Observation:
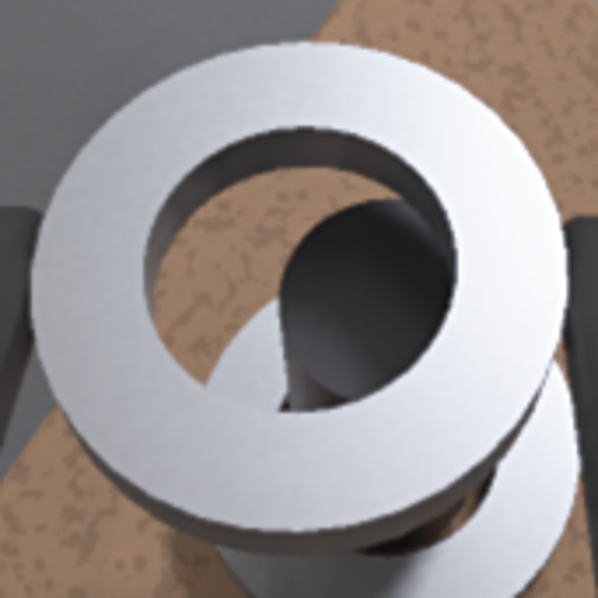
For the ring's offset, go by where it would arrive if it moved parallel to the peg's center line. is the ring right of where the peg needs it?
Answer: no
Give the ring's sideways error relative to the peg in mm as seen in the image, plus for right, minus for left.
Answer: -5.4 mm
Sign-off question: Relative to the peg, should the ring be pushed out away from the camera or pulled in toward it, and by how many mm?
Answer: Out away from the camera, 2.3 mm
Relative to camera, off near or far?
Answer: Near
